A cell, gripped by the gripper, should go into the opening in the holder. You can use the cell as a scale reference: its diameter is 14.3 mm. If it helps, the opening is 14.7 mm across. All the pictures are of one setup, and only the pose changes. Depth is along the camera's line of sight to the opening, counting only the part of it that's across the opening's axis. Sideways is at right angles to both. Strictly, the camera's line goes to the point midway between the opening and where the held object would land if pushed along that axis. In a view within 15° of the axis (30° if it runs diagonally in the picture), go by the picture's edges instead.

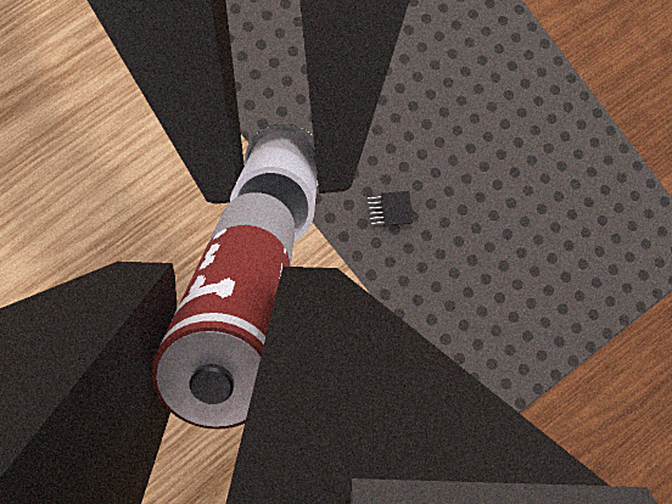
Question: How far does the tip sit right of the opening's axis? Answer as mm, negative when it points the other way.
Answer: -1.6
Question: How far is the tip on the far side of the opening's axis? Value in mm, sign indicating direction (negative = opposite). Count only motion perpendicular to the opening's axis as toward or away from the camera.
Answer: 1.4

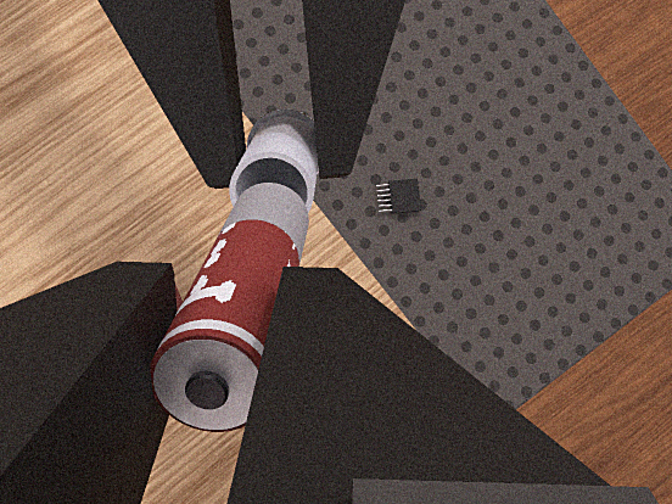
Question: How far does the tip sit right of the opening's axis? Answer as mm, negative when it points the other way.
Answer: 1.4
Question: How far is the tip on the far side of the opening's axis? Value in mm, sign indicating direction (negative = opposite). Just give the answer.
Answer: 0.6

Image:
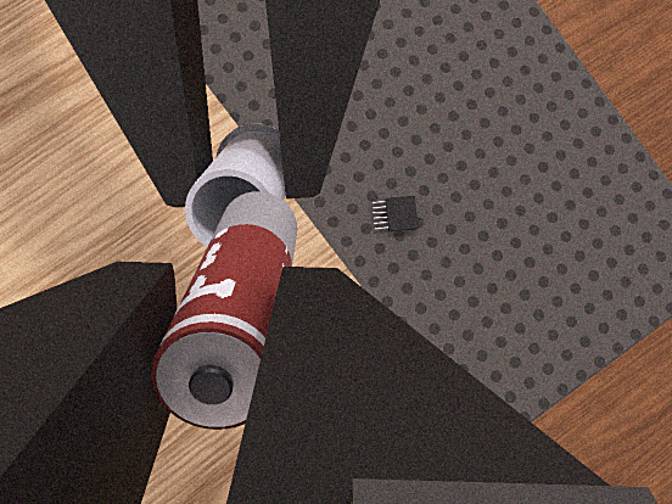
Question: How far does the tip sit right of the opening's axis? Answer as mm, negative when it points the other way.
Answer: 6.0

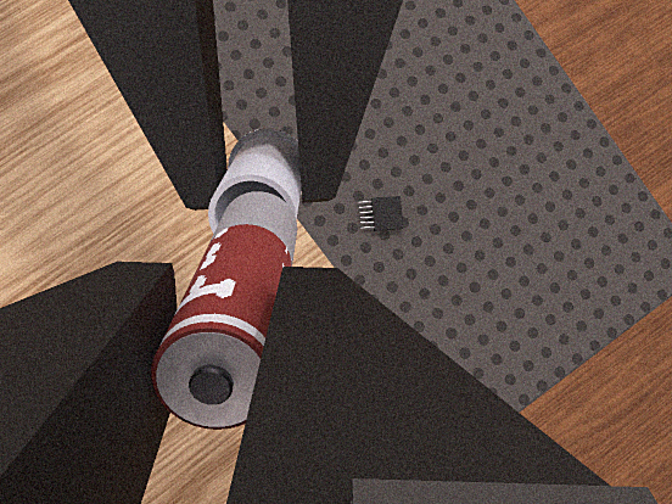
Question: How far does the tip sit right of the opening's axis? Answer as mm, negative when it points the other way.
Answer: 1.9

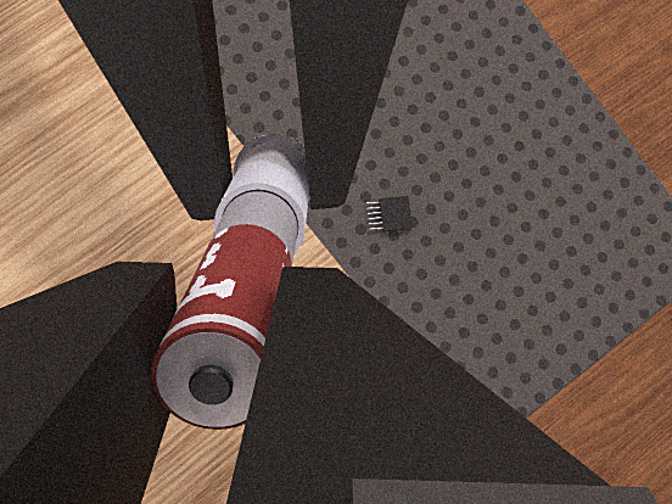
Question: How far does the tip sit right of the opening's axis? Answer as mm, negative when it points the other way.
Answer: 0.0
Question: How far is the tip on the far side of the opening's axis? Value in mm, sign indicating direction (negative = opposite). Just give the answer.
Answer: 0.0

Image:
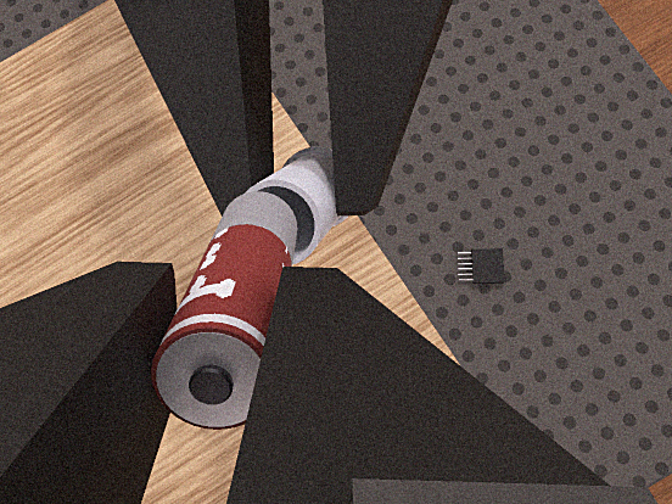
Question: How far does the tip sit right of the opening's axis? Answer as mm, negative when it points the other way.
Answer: -2.7

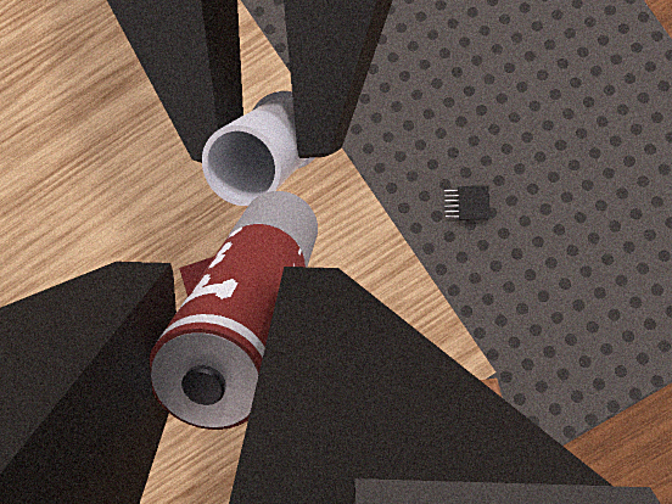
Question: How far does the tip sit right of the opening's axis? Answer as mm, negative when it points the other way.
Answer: 12.1
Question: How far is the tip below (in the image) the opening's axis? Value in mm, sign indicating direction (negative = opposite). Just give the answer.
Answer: 7.3

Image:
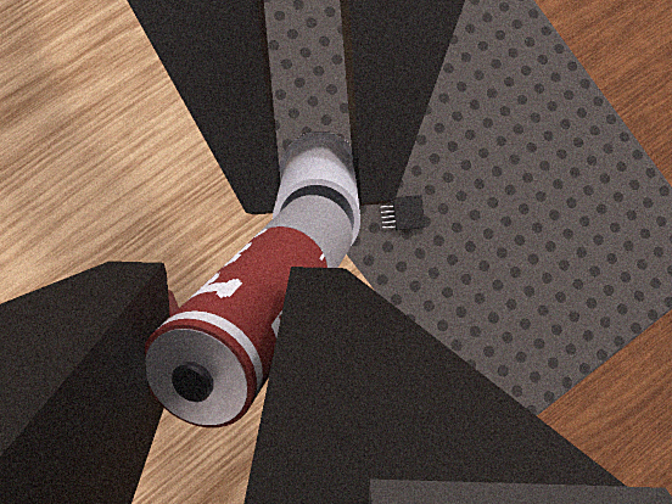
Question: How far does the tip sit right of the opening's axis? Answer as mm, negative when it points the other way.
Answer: 0.0
